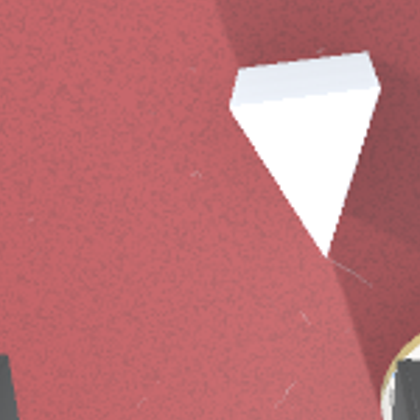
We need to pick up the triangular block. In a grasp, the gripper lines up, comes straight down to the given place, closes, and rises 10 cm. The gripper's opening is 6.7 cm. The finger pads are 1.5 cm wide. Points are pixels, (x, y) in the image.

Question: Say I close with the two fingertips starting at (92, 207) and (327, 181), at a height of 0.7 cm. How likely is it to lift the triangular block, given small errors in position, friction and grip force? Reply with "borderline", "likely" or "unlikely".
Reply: unlikely
